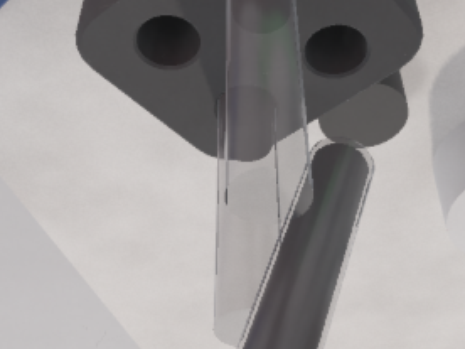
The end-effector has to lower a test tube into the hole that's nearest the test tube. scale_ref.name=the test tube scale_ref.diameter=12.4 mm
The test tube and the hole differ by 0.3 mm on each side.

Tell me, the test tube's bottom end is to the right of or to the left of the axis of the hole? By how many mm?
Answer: 1.6 mm left
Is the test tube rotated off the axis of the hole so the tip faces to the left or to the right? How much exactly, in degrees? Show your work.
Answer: Tip at [342, 159]
30 mm back along its center line: [301, 285]
If it were straight, that would be at [361, 296]
The difference has a component of 57.4 px to the left
At about 6.29 px/mm, that's 57.4 / 6.29 = 9.1 mm
Its back end leans asin(9.1 / 30) = 18° that way, so its tip points to the right
Answer: 18° right
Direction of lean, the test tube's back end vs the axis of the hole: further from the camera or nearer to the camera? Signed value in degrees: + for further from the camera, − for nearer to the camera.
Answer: -5
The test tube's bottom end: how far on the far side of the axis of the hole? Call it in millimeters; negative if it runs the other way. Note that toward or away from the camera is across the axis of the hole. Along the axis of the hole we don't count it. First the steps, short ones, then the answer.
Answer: Tip at [342, 159], hole at [336, 52]
Gap along the axis ≈ 25.1 mm
Pushed straight in, it lands at [331, 71]
Its miss has a component of 18.5 px further from the camera
Scale that way ≈ 3.73 px/mm
Offset = 18.5 / 3.73 = 5.0 mm
Answer: 5.0
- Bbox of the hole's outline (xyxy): [304, 26, 367, 76]
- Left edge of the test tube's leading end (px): [314, 157]
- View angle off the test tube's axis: 45°
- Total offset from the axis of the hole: 5.2 mm
